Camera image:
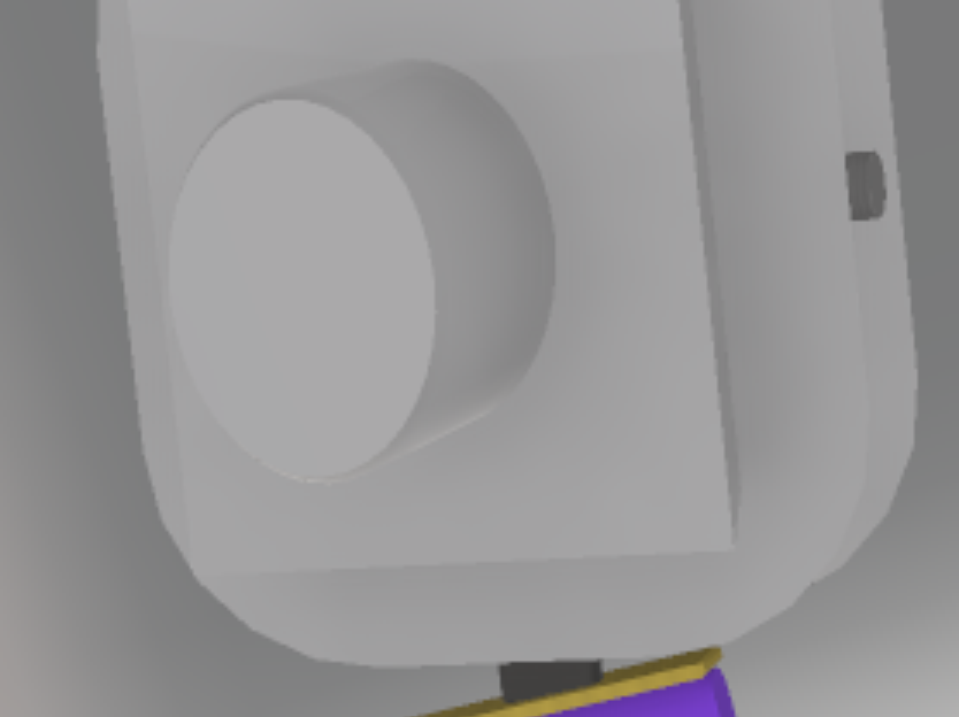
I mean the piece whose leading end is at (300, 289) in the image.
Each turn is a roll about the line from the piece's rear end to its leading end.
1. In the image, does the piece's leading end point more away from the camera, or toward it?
toward
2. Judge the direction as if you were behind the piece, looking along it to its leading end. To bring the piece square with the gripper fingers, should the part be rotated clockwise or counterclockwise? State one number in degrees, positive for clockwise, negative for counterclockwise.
10
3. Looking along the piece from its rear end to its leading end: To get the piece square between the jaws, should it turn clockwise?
yes
